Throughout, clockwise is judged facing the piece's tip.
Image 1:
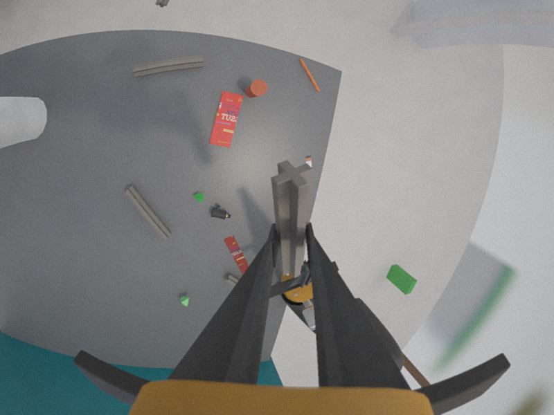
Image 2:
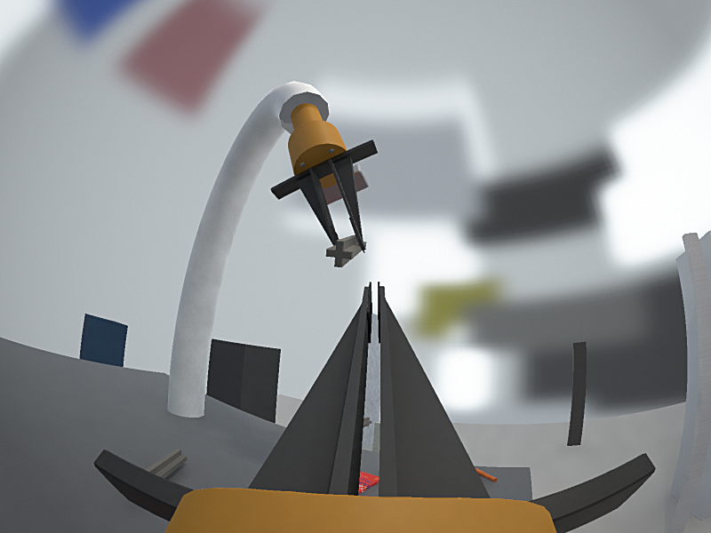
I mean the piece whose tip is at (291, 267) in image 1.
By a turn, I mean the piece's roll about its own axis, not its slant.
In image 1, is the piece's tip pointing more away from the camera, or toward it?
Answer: away
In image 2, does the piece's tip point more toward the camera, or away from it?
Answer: toward
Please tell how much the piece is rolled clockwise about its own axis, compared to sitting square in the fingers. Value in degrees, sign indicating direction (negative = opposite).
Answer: 29
